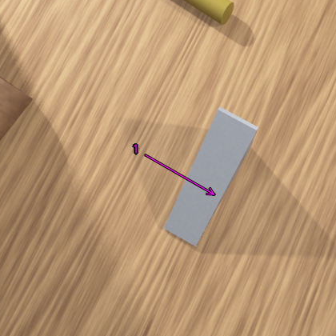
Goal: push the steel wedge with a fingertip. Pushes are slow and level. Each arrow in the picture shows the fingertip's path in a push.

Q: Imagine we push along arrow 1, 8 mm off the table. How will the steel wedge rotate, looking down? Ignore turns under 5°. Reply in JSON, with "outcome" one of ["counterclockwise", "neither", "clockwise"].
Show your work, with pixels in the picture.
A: The push goes from [145, 155] to [213, 194].
In the picture, it goes mostly right.
The center of mass is at [216, 168].
The push's line passes below the center of mass.
Pushing right, below the center of mass, turns it counterclockwise.
Answer: {"outcome": "counterclockwise"}
